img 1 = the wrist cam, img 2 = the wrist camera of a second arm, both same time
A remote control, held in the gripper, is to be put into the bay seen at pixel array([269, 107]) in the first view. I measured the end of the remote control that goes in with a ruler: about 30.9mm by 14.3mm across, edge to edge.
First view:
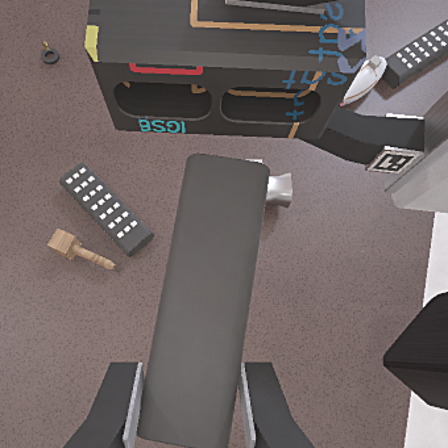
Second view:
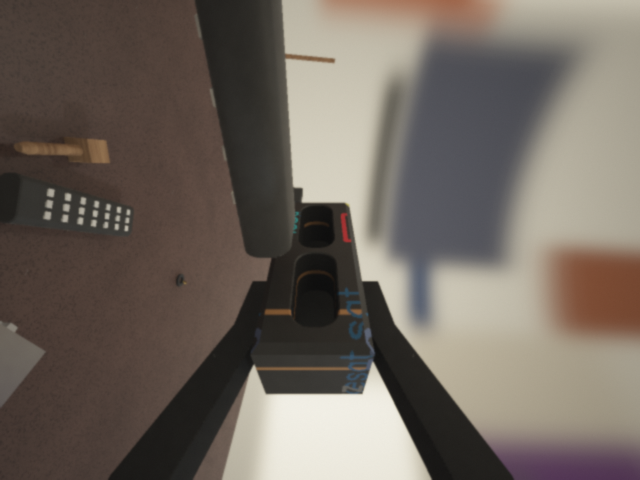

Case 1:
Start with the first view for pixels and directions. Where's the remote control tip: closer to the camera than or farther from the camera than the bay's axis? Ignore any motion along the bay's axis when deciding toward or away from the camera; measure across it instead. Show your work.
The first view: leading end at [227, 167], bay at [269, 107]
The second view: leading end at [272, 232], bay at [315, 284]
Let g be the gap along the axis, d the offset away from the first view's camera, and s the offset to the right in the first view
s ≈ -13.7 mm
In the first view it looks 17.9 mm out along the axis: 0.78 g + 0.62 d + 0.04 s = 17.9
In the second view it looks -14.3 mm across the axis (right is positive): -0.99 d + 0.1 s = -14.3
Solving: g = 13.3 mm, d = 13.1 mm
Answer: Farther

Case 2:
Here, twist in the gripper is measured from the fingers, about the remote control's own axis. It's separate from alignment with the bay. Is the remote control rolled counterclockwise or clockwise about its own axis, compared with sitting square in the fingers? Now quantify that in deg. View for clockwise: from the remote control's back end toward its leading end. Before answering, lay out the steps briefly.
Across its leading end, its midline runs from [188, 161] to [267, 173]
Square in the fingers, that would run from [188, 161] to [267, 174]
So it's rolled about 1° counterclockwise
Answer: Counterclockwise, 1 degree

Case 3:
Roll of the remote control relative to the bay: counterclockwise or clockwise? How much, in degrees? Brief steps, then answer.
Across its leading end, its midline runs from [188, 161] to [267, 173]
Matched to the bay, that would run from [188, 161] to [267, 174]
So it's rolled about 1° counterclockwise
Answer: Counterclockwise, 1 degree

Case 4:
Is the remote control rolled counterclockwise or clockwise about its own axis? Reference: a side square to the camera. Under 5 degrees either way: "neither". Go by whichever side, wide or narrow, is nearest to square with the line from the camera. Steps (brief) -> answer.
Across its leading end, its midline runs from [188, 161] to [267, 173]
Square to the camera, that would run from [188, 161] to [267, 174]
So it's rolled about 1° counterclockwise
Answer: neither

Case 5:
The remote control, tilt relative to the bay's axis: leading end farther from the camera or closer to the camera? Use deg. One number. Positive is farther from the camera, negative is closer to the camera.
1

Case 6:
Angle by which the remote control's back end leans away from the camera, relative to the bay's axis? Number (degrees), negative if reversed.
-1

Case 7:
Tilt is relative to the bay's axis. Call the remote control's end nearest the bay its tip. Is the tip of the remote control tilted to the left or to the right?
The tip is tilted to the right.

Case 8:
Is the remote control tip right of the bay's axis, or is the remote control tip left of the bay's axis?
Left
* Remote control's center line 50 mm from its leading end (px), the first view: [205, 299]
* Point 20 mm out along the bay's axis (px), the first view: [268, 163]
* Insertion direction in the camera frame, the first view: [0.05, -0.99, 0.13]
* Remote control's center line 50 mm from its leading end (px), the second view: [250, 51]
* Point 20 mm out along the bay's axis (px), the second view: [314, 239]
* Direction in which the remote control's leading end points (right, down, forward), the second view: [0.00, 0.84, 0.54]
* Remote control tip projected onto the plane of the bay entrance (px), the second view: [277, 259]
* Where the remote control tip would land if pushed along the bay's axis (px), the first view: [229, 134]

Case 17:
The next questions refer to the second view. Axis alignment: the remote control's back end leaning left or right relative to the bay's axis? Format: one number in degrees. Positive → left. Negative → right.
-1
